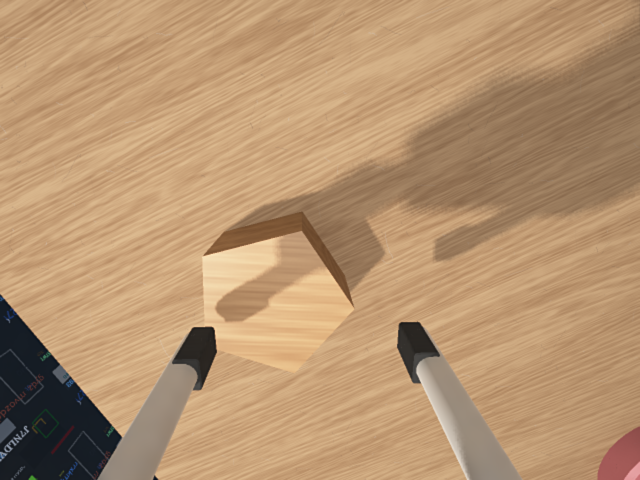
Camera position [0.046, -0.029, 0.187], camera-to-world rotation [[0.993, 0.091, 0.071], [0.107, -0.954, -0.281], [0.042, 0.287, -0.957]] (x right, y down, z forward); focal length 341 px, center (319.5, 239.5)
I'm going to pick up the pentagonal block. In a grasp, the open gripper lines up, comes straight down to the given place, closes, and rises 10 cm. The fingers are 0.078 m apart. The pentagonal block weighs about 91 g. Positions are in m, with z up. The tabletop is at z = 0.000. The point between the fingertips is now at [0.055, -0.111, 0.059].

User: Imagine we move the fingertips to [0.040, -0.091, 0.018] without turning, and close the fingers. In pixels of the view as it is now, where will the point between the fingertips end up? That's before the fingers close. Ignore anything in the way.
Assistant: [282, 259]

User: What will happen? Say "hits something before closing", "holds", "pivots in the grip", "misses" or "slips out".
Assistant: holds

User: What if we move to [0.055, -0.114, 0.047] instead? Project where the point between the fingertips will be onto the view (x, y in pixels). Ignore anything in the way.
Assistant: [306, 329]

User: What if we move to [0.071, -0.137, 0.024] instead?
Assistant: [331, 345]
